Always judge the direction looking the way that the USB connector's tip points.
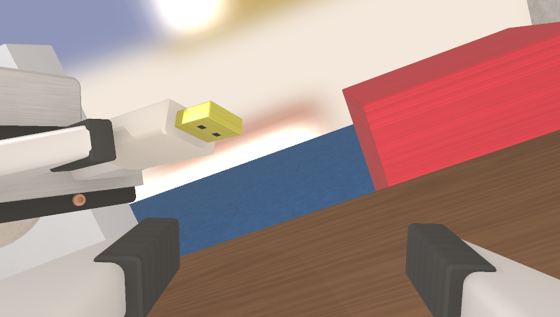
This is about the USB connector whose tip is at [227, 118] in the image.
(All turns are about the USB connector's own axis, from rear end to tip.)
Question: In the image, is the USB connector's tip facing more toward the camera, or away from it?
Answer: Toward
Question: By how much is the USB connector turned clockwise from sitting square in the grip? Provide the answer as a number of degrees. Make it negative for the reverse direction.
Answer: -21
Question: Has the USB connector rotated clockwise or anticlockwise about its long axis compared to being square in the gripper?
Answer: Anticlockwise
